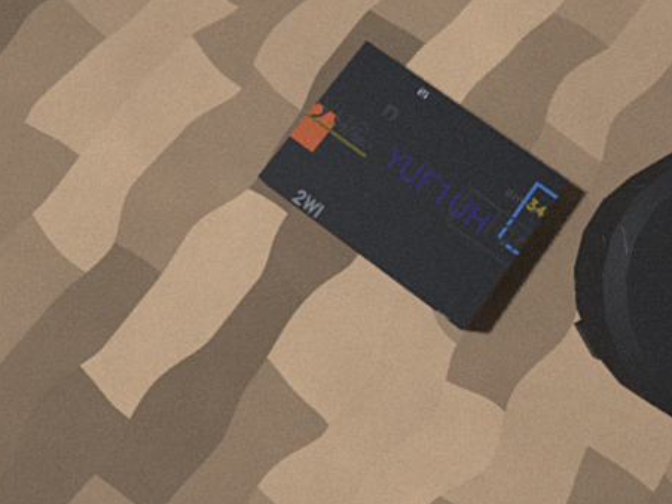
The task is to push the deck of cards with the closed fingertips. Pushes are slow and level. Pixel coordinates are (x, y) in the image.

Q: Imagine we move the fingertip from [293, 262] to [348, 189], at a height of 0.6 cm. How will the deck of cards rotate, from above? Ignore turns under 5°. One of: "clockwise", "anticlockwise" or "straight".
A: clockwise

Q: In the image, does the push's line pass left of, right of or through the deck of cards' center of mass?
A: Left of it

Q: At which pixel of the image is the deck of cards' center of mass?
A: [413, 183]

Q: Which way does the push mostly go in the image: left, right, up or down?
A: up
